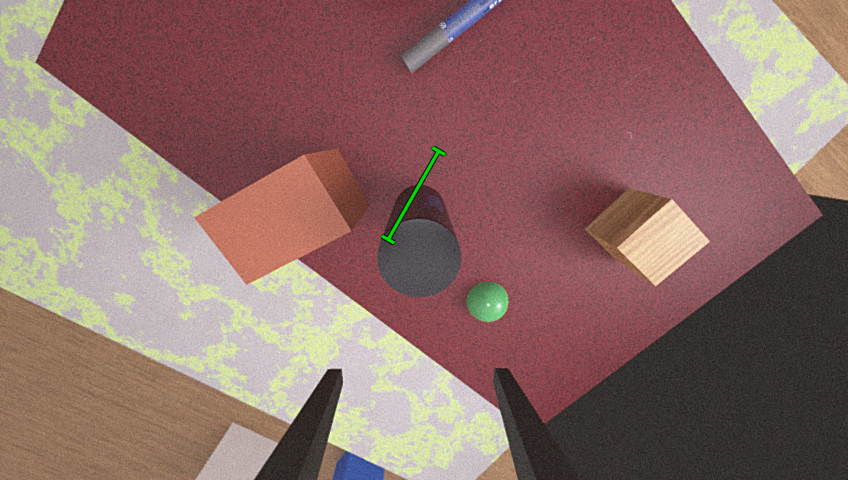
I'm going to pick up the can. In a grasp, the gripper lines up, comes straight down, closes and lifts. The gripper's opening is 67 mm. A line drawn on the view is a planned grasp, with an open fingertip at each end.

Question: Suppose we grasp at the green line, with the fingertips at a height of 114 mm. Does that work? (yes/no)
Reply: no
